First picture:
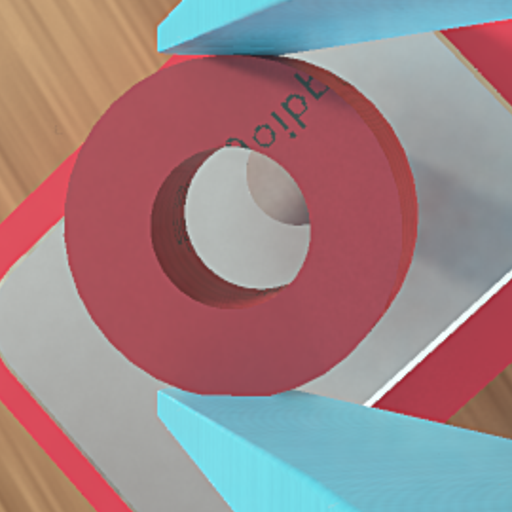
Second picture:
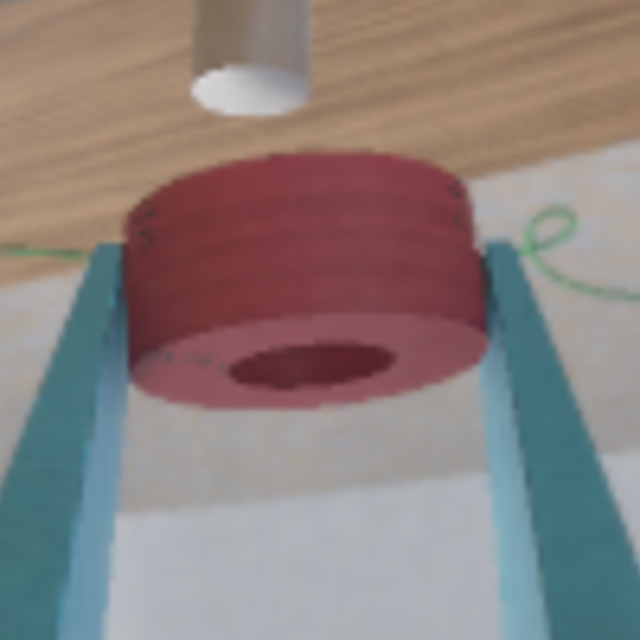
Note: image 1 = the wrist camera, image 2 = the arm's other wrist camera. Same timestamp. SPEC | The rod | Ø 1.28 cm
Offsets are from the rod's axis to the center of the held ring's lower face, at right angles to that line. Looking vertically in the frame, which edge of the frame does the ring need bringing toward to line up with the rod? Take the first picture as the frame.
The top edge
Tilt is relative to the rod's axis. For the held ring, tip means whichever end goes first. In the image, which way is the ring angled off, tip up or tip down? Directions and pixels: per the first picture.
Tip up
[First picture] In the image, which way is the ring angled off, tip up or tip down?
Tip up
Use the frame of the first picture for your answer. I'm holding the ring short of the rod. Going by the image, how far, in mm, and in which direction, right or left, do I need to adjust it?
2.3 mm, right
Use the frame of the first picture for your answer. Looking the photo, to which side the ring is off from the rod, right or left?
Left
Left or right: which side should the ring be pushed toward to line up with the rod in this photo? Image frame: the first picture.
right
